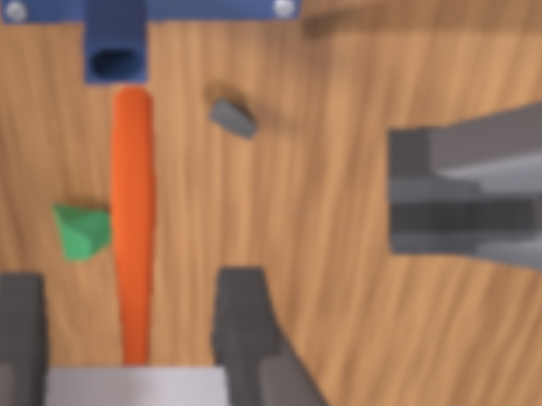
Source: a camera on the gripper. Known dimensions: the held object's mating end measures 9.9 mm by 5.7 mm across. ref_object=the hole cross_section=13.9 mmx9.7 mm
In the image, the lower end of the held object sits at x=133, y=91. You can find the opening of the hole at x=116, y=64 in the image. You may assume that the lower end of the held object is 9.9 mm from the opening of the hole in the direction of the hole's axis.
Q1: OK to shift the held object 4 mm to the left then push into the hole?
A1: Not yet. Swing the held object's rear end 2° further from the camera, pivoting on its leading end. Then make that move, and guide it straight in.
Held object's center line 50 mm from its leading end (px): x=134, y=230
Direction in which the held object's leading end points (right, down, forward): [0.02, -0.67, 0.74]
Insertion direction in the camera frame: [-0.01, -0.70, 0.72]
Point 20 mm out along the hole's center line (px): x=117, y=112
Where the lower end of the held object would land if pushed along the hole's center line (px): x=132, y=68
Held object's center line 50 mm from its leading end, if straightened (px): x=140, y=236
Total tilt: 3°
